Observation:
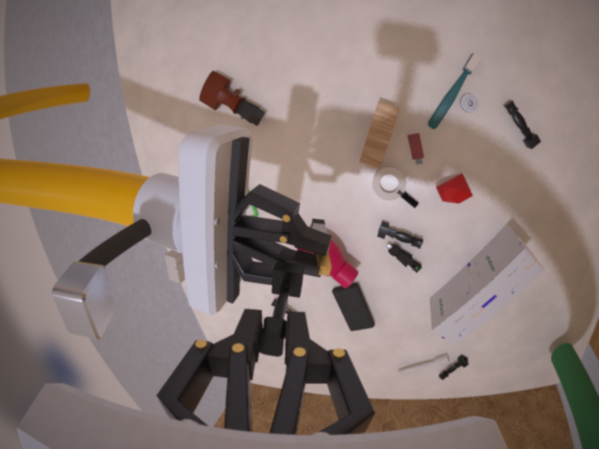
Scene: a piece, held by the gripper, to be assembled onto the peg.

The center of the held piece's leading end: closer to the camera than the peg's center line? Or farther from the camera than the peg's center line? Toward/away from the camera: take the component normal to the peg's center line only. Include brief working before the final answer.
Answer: Leading end at (289, 274), peg at (325, 272)
Gap along the axis ≈ 1.9 mm
Pushed straight on, it lands at (289, 272)
Its miss has a component of 2.6 px closer to the camera
Scale that way ≈ 1.29 px/mm
Offset = 2.6 / 1.29 = 2.0 mm
=> Closer
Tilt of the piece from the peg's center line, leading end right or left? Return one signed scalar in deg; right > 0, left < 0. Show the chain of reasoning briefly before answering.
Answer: Leading end at (289, 274)
50 mm back along its center line: (274, 332)
If it were straight, that would be at (288, 339)
The difference has a component of 13.5 px left
At about 2.15 px/mm, that's 13.5 / 2.15 = 6.3 mm
Its tail end leans asin(6.3 / 50) = 7° that way, so its leading end points right
=> 7
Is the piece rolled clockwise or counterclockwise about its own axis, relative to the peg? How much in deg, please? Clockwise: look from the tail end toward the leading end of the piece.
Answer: 3 deg counterclockwise
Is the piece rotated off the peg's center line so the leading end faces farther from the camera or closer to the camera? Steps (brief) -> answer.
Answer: Leading end at (289, 274)
50 mm back along its center line: (274, 332)
If it were straight, that would be at (288, 339)
The difference has a component of 7.1 px closer to the camera
At about 1.36 px/mm, that's 7.1 / 1.36 = 5.2 mm
Its tail end leans asin(5.2 / 50) = 6° that way, so its leading end points farther from the camera
=> Farther
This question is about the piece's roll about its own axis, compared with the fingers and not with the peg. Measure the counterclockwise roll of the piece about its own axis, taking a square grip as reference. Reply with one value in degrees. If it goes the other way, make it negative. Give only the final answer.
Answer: -3
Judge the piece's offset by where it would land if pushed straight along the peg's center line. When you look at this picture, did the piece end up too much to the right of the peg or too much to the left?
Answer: left
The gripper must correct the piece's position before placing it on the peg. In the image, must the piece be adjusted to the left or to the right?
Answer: To the right
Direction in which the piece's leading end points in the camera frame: [0.11, -0.39, 0.92]
